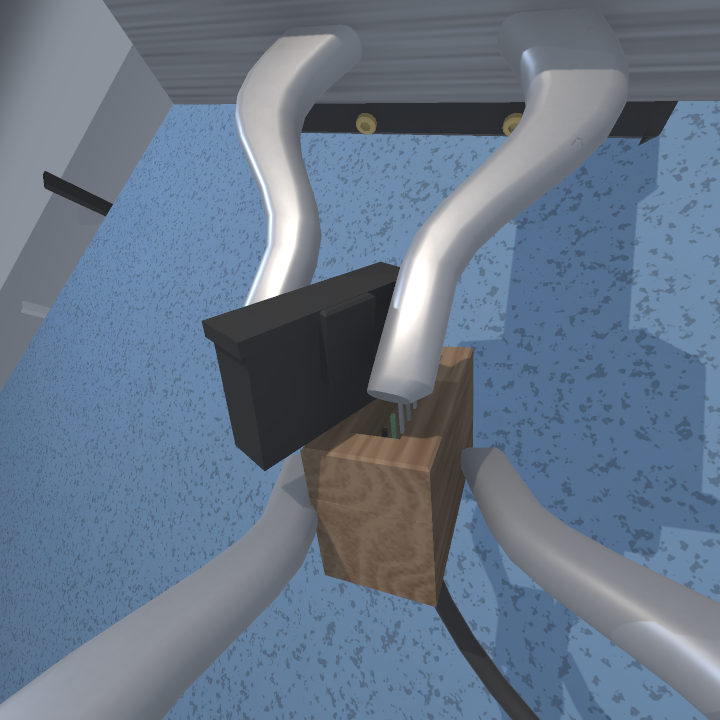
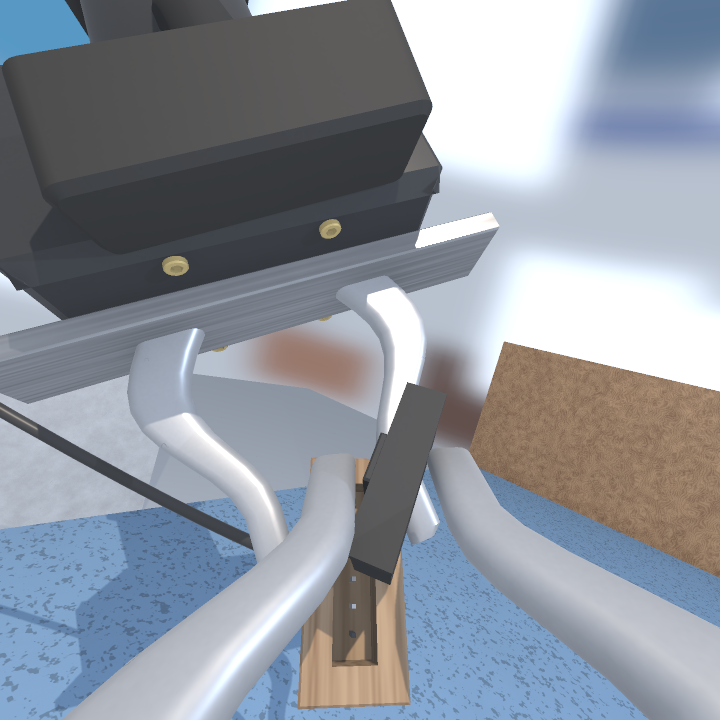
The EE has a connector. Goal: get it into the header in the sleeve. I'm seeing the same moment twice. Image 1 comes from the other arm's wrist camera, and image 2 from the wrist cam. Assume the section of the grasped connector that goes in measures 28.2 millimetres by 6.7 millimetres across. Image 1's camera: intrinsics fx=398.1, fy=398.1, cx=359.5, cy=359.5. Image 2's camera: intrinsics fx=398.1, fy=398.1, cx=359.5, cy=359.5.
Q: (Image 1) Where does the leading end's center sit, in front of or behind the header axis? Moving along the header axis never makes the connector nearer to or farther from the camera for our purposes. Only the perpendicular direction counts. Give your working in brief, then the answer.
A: Leading end at x=330, y=410, header at x=403, y=387
Gap along the axis ≈ 1.1 mm
Pushed straight in, it lands at x=331, y=416
Its miss has a component of 20.4 px toward the viewer
Scale that way ≈ 3.02 px/mm
Offset = 20.4 / 3.02 = 6.8 mm
Answer: in front

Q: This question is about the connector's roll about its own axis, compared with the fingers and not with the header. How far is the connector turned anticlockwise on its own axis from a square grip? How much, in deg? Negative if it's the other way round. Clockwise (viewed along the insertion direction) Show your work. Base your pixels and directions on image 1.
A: Across its leading end, its midline runs from x=249, y=459 to x=390, y=373
Square in the fingers, that would run from x=284, y=477 to x=361, y=364
So it's rolled about 24° clockwise
Answer: -24

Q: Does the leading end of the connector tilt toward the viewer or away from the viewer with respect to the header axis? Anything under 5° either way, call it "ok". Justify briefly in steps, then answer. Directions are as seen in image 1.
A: If it were straight, the connector would be seen about 61° from end-on
It's seen about 52° from end-on
Its tail end leans 61 - 52 = 9° toward the viewer, so its leading end points away from the viewer
Answer: away

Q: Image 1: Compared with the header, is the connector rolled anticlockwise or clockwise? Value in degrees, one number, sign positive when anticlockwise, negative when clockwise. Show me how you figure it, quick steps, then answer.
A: Across its leading end, its midline runs from x=249, y=459 to x=390, y=373
Matched to the header, that would run from x=281, y=476 to x=363, y=364
So it's rolled about 22° clockwise
Answer: -22

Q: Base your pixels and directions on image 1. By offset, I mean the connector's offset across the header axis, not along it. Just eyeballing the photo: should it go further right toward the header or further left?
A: It should go further right.

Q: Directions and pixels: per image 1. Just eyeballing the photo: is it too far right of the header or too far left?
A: It's too far left.

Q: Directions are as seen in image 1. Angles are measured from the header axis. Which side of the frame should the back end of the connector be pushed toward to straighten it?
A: Left

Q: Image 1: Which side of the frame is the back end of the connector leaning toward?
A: Right
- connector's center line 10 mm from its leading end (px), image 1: x=327, y=353
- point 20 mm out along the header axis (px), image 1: x=394, y=267
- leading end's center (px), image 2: x=397, y=500
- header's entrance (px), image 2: x=354, y=565
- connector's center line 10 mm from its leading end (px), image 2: x=399, y=483
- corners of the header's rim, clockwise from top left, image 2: x=335, y=482, x=373, y=483, x=377, y=665, x=331, y=666
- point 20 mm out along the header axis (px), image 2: x=369, y=554
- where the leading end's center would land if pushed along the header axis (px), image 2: x=396, y=501

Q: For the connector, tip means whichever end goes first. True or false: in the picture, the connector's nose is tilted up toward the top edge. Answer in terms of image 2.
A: False

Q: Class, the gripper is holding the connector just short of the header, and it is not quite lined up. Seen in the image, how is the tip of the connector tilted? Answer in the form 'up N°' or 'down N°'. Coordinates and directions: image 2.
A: down 5°

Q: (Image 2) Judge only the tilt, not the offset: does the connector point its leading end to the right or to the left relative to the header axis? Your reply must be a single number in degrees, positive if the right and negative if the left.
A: 9

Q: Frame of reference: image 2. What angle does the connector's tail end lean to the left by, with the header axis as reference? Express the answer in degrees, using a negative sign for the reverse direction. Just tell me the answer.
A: 9
